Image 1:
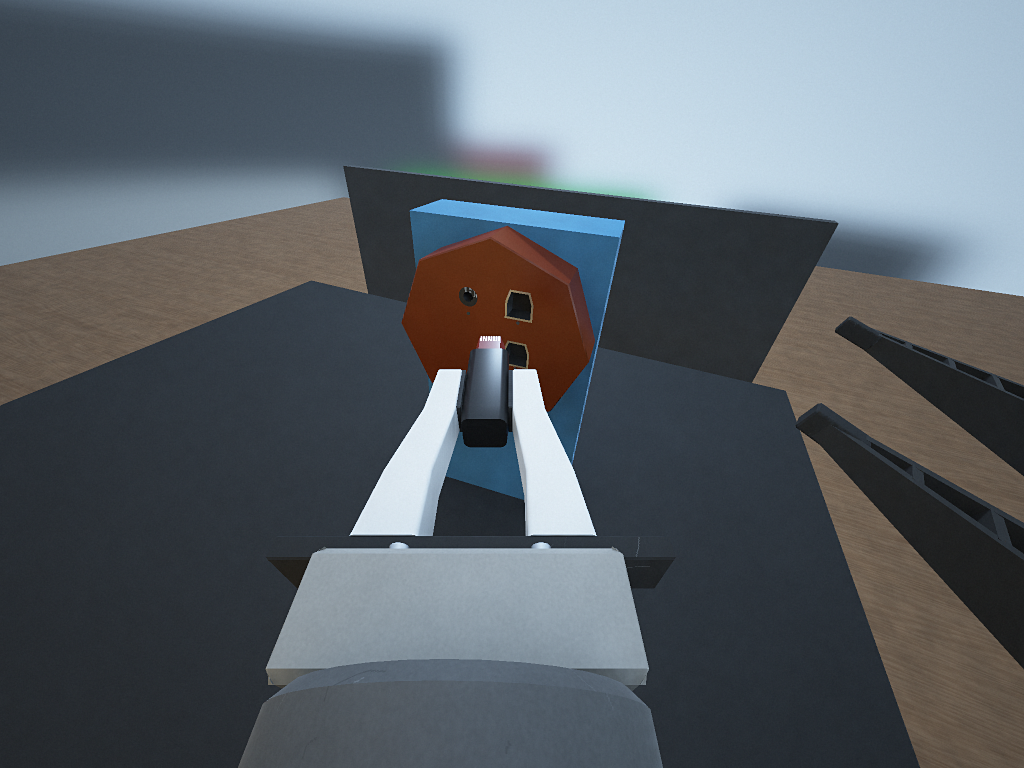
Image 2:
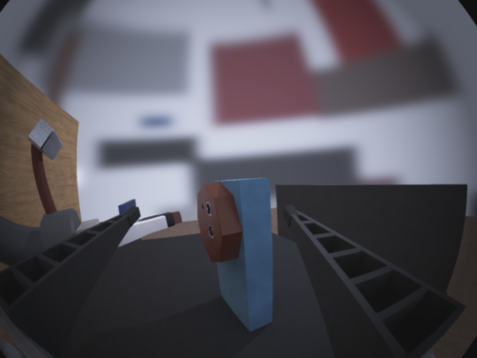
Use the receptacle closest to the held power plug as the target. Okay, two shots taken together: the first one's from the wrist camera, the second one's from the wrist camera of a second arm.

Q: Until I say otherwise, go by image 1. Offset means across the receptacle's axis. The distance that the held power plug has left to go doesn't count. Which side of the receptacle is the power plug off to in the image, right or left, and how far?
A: Left, 1.4 mm
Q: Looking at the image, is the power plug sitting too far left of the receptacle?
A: Yes
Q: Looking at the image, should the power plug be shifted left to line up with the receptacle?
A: No
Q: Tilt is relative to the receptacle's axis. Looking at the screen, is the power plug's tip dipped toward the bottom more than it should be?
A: No
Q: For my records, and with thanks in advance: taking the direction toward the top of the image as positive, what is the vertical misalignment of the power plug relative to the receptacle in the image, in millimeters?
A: -5.0 mm
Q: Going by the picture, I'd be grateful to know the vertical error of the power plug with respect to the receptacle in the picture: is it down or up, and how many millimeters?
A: Down, 5.0 mm
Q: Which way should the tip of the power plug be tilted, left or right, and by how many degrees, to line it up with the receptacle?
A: Right, 18 degrees
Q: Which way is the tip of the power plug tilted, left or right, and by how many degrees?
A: Left, 18 degrees
